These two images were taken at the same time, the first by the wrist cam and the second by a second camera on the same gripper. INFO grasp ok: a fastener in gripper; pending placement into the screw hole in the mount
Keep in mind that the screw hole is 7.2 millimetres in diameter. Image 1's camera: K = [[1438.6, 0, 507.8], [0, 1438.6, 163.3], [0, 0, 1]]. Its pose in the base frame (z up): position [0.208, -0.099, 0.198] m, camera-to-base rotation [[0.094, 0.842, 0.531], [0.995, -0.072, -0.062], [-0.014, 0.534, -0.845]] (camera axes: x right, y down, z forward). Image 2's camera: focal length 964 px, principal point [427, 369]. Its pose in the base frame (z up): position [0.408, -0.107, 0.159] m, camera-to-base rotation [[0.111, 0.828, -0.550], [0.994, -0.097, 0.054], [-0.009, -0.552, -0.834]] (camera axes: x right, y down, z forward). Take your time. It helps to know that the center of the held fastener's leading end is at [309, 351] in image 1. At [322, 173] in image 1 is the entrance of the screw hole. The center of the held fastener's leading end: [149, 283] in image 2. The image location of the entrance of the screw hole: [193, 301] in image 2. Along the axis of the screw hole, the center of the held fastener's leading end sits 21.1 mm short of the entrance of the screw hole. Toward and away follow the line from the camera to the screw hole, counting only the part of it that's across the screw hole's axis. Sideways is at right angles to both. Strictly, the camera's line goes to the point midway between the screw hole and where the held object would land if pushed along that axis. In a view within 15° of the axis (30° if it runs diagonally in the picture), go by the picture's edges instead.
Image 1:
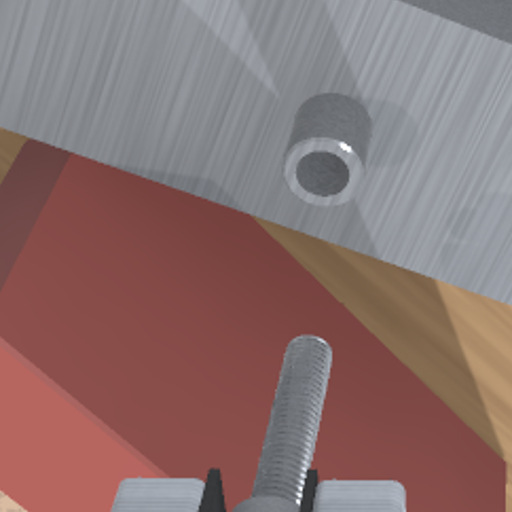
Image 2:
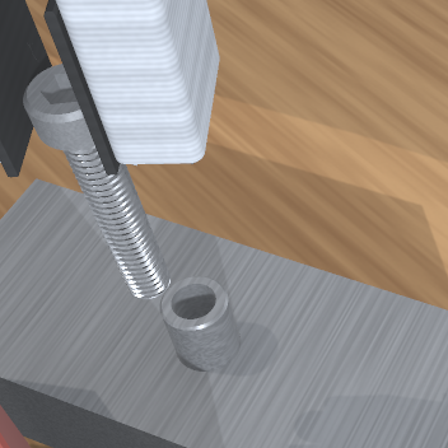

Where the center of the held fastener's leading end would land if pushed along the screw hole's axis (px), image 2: [184, 369]
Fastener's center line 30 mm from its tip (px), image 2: [76, 114]
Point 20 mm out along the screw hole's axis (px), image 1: [302, 262]
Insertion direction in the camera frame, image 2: [0.01, 0.55, 0.83]
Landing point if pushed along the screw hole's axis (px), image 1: [329, 253]
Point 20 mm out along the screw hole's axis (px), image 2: [164, 216]

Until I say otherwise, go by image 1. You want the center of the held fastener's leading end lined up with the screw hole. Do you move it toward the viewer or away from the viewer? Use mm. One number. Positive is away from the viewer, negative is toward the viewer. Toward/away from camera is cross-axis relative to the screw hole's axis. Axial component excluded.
-13
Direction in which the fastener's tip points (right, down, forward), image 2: [0.02, 0.54, 0.84]
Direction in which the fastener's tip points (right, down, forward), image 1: [0.03, -0.55, 0.84]
